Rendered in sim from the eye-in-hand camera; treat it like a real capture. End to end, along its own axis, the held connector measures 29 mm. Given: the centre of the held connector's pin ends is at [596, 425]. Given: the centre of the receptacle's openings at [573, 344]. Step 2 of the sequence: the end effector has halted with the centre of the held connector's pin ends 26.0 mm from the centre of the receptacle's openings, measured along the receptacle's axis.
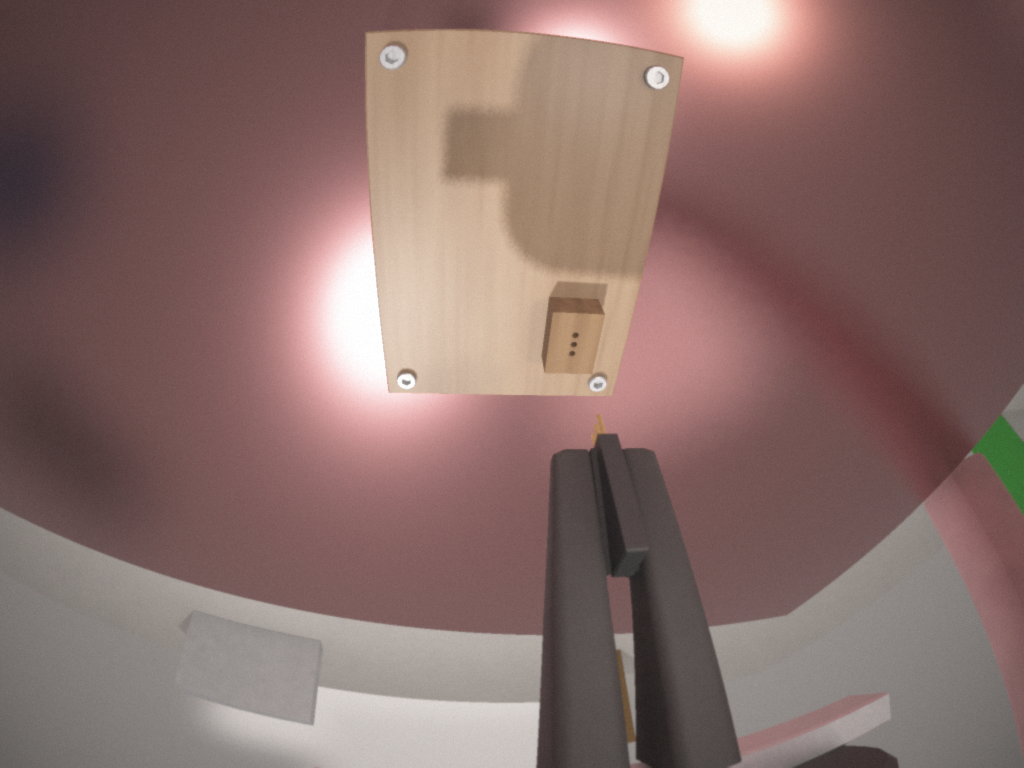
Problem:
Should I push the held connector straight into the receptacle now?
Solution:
Yes. It's lined up and straight, so slide it straight in.

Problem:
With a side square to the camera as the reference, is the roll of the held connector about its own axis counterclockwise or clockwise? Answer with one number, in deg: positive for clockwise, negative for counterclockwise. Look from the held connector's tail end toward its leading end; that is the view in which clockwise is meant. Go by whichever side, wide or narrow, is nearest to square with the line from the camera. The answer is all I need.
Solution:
21

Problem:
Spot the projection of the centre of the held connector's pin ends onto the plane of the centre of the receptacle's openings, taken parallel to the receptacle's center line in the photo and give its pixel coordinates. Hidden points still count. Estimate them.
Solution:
[573, 345]
